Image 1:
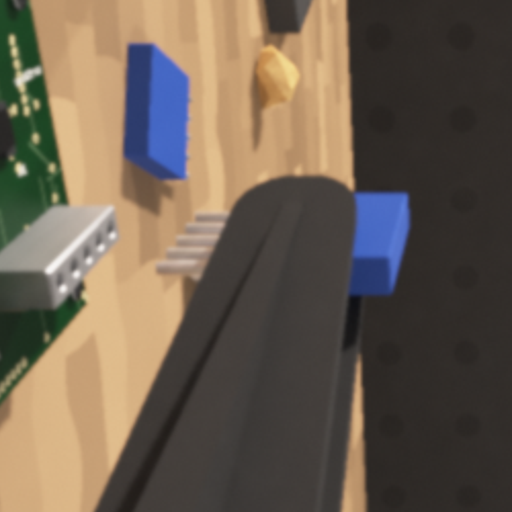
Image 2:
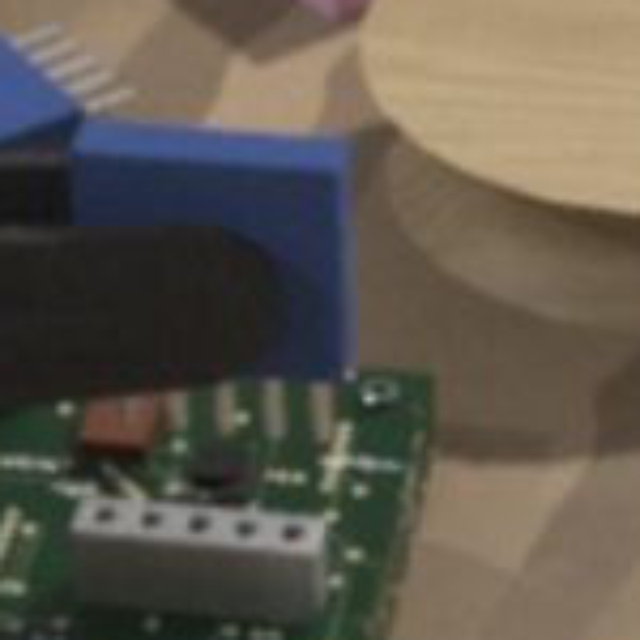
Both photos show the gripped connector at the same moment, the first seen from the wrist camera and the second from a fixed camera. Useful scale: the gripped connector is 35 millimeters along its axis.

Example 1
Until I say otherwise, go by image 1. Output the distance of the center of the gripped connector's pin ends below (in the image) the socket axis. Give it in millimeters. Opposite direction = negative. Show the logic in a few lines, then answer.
Tip at [178, 241], socket at [87, 254]
Gap along the axis ≈ 12.8 mm
Pushed straight in, it lands at [95, 242]
Its miss has a component of 12.1 px up in the image
Scale that way ≈ 6.43 px/mm
Offset = 12.1 / 6.43 = 1.9 mm
Answer: -1.9
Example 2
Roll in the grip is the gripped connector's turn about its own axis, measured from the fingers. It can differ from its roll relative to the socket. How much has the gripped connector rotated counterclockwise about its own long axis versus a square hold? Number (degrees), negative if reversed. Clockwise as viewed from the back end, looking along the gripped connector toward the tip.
-14
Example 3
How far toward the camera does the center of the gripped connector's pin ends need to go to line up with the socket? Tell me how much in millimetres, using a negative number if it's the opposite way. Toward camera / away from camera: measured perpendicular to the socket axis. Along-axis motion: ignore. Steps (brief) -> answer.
Image 1: tip at [178, 241], socket at [87, 254]
Image 2: tip at [225, 428], socket at [196, 523]
Let g be the gap along the axis, d the offset away from image 1's camera, and s the offset downward in image 1
s ≈ -1.9 mm
In image 1 it looks 13.1 mm out along the axis: 0.92 g + 0.38 d = 13.1
In image 2 it looks 3.6 mm across the axis (right is positive): 0.8 d - 0.61 s = 3.6
Solving: g = 13.0 mm, d = 3.1 mm
Answer: 3.1
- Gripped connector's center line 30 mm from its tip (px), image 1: [369, 240]
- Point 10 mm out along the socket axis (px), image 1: [152, 253]
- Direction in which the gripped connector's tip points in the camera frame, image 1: [-1.00, 0.01, -0.01]
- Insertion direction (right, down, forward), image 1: [-1.00, 0.01, -0.01]
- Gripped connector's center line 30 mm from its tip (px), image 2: [211, 186]
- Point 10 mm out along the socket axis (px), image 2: [191, 449]
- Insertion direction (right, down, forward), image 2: [0.02, 0.77, 0.64]
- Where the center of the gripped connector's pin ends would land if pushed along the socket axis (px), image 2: [231, 523]
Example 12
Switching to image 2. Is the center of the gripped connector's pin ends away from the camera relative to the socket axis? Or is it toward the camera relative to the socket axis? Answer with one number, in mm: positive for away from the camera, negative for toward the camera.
-0.4
